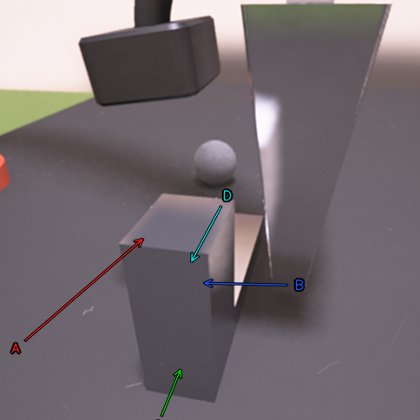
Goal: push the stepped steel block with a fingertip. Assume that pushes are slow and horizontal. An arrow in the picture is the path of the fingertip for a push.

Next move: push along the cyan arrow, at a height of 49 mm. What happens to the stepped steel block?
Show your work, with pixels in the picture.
The push goes from (220, 206) to (191, 261).
In the picture, it goes mostly down.
The center of mass is at (205, 282). Projected to the push's height, it's at (203, 236).
The push's line passes through the center of mass.
Pushing down, through the center of mass, slides it with almost no turn.
Answer: It slides along with almost no turn.
